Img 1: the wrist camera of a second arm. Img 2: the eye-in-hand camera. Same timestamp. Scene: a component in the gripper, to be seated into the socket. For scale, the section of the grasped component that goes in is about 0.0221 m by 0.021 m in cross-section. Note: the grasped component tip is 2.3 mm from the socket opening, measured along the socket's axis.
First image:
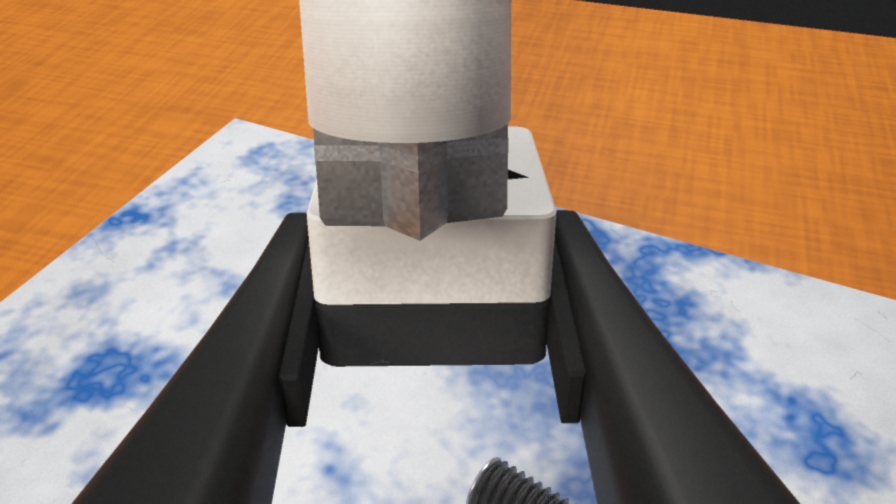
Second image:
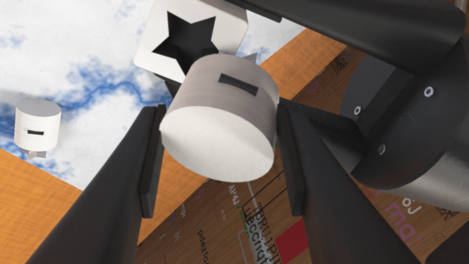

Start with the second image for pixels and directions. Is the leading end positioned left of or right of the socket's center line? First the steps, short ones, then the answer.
Leading end at (238, 73), socket at (189, 44)
Gap along the axis ≈ 2.3 mm
Pushed straight in, it lands at (237, 70)
Its miss has a component of 48.9 px right
Scale that way ≈ 2.7 px/mm
Offset = 48.9 / 2.7 = 18.1 mm
Answer: Right
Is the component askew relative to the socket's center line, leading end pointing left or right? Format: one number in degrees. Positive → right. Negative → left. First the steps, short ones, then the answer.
Leading end at (238, 73)
30 mm back along its center line: (226, 112)
If it were straight, that would be at (241, 117)
The difference has a component of 15.3 px left
At about 3.16 px/mm, that's 15.3 / 3.16 = 4.8 mm
Its tail end leans asin(4.8 / 30) = 9° that way, so its leading end points right
Answer: 9
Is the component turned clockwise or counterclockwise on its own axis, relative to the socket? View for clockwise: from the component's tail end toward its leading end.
Counterclockwise
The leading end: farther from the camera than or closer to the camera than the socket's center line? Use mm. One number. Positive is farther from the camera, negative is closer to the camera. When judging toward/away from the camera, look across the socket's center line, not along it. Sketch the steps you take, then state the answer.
The second image: leading end at (238, 73), socket at (189, 44)
The first image: leading end at (412, 213), socket at (431, 166)
Let g be the gap along the axis, d the offset away from the second image's camera, and s the offset to the right in the second image
s ≈ 18.1 mm
In the second image it looks 7.6 mm out along the axis: 0.41 g + 0.9 d - 0.13 s = 7.6
In the first image it looks -5.7 mm out along the axis: 0.92 g - 0.14 d - 0.35 s = -5.7
Solving: g = 2.2 mm, d = 10.0 mm
Answer: 10.0
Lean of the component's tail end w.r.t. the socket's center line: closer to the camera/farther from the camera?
Closer
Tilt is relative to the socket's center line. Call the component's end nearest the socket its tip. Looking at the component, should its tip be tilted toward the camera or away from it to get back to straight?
toward
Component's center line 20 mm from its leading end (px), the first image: (406, 44)
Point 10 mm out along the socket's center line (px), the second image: (187, 56)
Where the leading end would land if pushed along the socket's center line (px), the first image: (413, 230)
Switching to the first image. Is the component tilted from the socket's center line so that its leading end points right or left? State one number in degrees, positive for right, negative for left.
1
